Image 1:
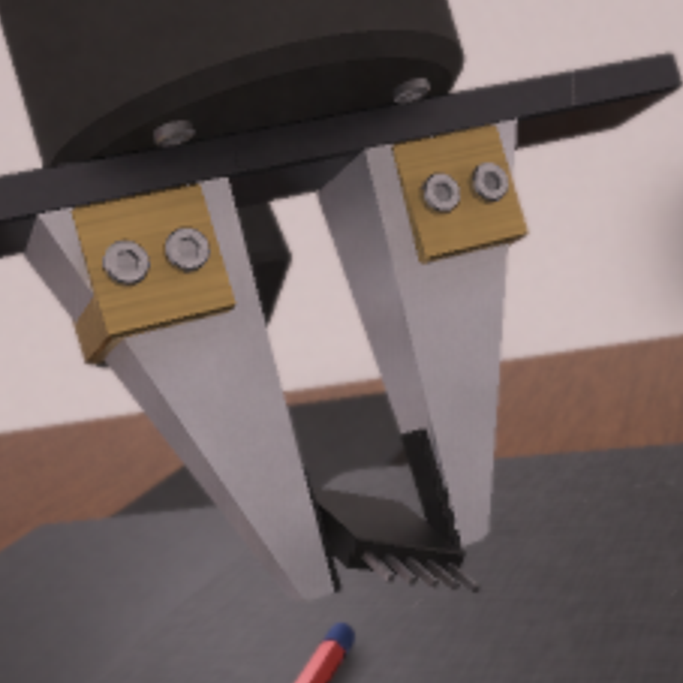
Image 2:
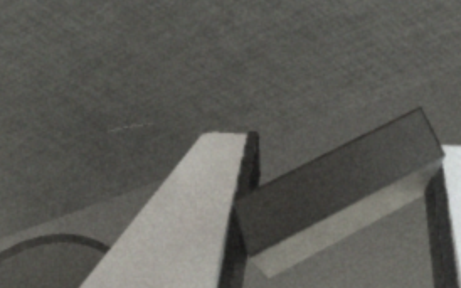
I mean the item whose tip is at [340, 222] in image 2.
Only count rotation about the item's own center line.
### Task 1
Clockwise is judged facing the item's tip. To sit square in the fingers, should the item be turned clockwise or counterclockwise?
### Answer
Counterclockwise
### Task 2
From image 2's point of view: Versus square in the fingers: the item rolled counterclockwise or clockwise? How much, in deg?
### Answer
27° counterclockwise
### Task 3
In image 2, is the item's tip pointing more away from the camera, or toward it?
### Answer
Away
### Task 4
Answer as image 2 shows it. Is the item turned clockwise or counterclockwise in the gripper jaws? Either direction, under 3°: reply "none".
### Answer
Counterclockwise
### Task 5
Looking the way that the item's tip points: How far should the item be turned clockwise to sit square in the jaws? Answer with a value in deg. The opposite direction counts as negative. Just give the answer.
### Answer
27
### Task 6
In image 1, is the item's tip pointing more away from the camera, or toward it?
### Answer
Toward
